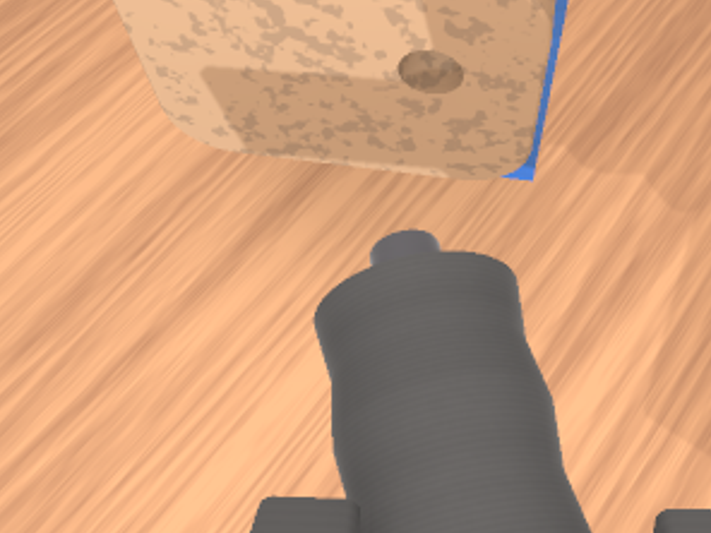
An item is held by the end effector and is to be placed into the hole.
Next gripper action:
Swing the item's back end 19.2° left and 6.6° away from the camera, pivoting on its leading end. Shift the item 0.6 mm left and 1.3 mm away from the camera. Then slide it straight in.

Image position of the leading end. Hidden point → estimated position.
x=404, y=249

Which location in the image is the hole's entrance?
x=430, y=72

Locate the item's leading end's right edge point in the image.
x=438, y=245

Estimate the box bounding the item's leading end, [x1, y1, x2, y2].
[368, 228, 438, 268]

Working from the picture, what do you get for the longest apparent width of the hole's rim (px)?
66

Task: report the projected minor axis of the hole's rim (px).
43

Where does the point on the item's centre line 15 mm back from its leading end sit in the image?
x=435, y=392

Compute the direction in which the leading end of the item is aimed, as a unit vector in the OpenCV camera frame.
[-0.20, -0.83, 0.53]

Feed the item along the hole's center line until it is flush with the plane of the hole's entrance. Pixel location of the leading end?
x=437, y=66

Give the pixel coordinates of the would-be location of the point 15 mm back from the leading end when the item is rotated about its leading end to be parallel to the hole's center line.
x=377, y=398
